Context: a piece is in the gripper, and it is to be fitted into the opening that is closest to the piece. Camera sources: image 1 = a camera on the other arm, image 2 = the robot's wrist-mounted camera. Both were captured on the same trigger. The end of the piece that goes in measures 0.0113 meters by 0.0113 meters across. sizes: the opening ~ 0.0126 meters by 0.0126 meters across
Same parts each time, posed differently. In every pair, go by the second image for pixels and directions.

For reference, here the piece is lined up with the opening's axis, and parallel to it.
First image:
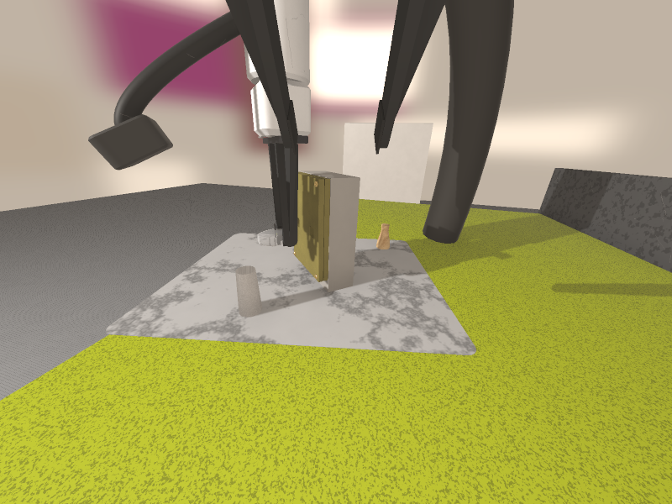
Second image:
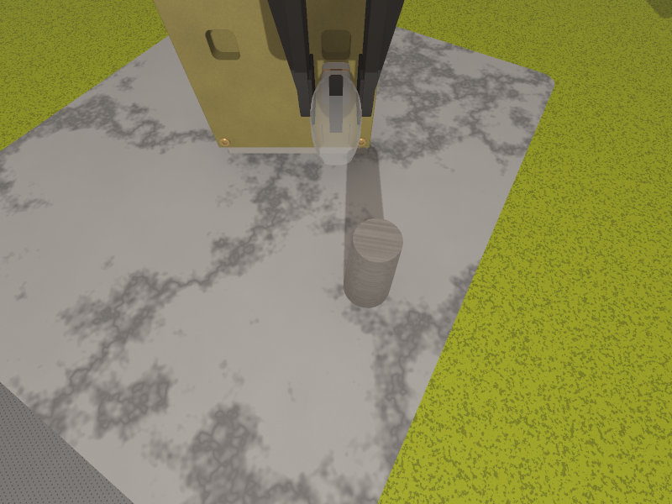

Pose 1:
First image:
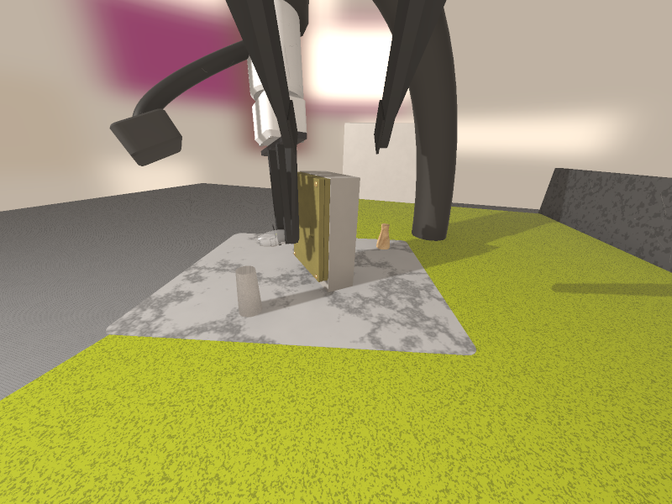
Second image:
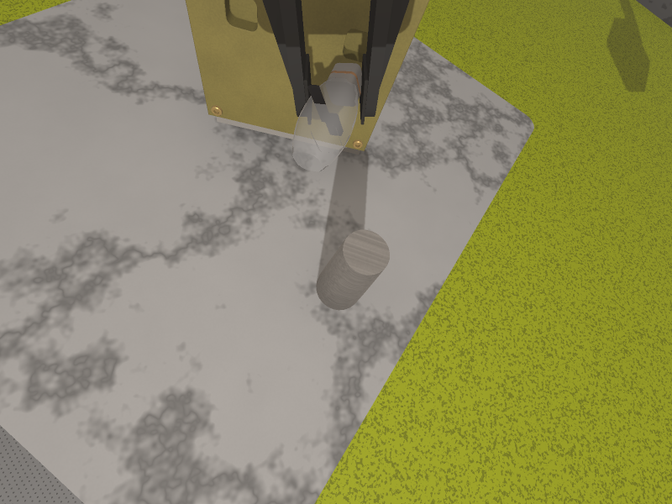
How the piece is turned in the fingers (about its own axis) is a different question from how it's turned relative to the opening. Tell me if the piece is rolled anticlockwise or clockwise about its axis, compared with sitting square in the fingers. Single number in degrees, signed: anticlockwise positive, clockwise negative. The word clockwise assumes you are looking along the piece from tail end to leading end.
16
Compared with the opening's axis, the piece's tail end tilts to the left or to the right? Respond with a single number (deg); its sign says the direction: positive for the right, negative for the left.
-16
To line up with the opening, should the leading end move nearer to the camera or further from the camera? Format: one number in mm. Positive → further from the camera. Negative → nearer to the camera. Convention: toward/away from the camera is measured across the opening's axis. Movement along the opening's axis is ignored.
0.6
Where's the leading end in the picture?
(350, 75)
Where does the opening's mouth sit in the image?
(359, 47)
